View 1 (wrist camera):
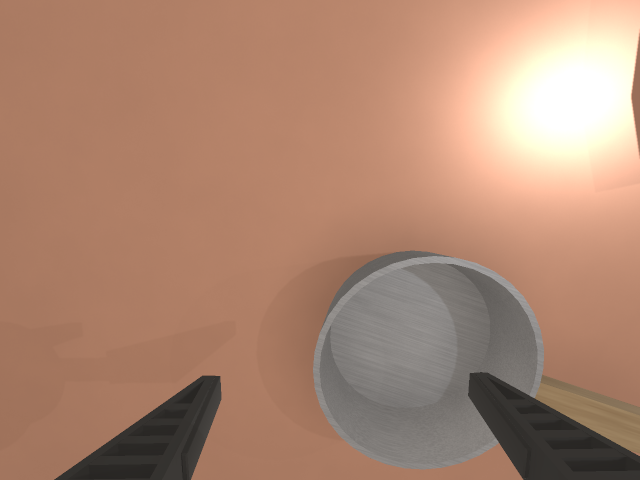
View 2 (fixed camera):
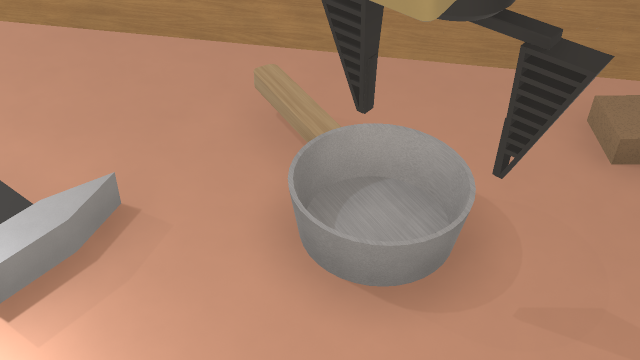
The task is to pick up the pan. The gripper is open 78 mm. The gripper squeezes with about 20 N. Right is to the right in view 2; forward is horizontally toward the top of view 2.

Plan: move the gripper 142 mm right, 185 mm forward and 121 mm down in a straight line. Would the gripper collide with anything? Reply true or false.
true
